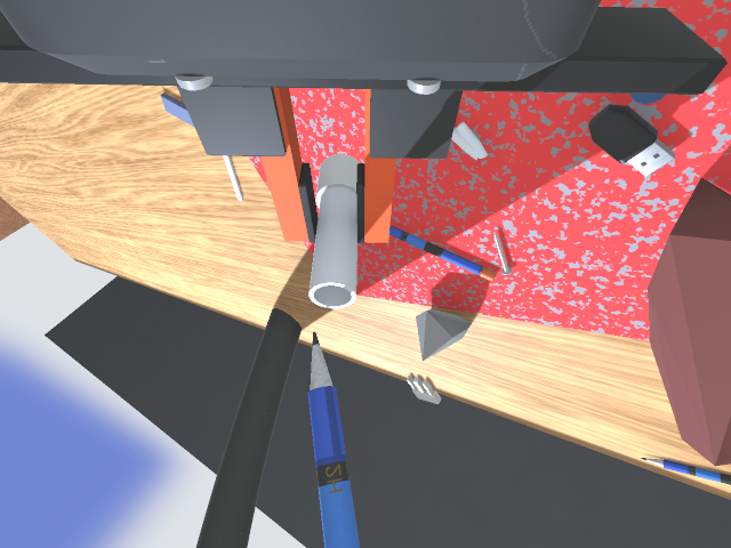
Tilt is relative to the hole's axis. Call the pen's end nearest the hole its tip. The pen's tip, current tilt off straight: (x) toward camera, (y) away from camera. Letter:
x

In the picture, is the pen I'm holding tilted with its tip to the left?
Yes

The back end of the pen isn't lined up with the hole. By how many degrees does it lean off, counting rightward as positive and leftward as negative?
+12°

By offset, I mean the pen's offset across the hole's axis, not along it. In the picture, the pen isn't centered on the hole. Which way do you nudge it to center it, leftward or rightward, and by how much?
Rightward, 4 mm

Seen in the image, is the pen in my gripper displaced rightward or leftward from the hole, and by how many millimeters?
Leftward, 4 mm

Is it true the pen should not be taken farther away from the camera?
Yes
